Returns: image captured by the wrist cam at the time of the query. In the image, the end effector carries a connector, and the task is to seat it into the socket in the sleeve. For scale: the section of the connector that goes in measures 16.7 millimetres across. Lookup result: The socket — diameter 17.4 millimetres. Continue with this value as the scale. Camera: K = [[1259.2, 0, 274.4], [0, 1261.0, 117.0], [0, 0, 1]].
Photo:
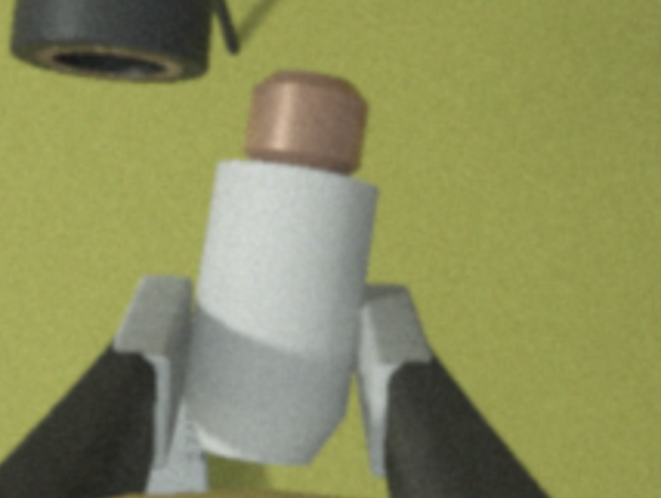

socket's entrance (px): (109, 64)
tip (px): (313, 79)
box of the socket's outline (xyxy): [50, 51, 167, 76]
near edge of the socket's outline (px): (105, 52)
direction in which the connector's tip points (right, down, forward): [0.16, -0.98, 0.16]
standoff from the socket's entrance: 2 mm
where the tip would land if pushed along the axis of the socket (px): (314, 66)
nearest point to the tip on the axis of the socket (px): (108, 76)

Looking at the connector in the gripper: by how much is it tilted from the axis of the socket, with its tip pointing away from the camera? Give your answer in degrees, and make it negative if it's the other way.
0

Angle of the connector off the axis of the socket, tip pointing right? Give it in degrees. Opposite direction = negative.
+5

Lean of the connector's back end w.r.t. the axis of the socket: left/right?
left

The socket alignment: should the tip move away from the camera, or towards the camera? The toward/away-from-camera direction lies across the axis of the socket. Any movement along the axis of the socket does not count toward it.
away

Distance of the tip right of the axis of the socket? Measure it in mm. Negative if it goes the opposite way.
+30

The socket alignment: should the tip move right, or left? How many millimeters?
30 mm left
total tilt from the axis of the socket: 5°
